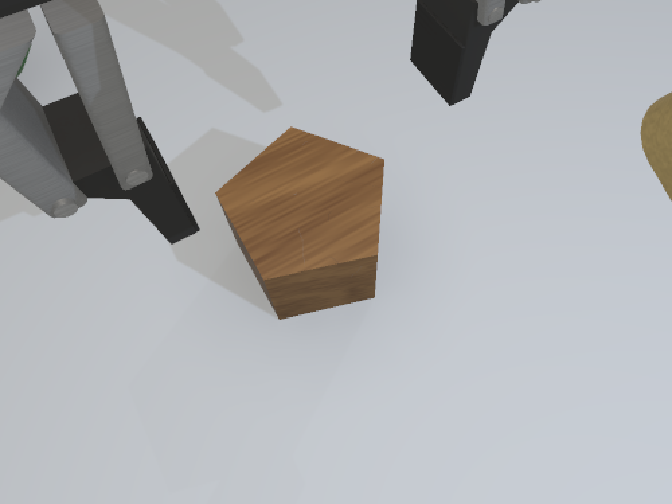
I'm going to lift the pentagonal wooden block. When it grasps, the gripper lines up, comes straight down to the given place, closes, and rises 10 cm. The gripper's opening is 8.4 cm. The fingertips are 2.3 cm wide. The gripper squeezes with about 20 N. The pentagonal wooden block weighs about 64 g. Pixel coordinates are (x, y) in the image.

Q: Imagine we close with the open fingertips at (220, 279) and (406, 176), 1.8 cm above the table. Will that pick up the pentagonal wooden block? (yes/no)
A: yes
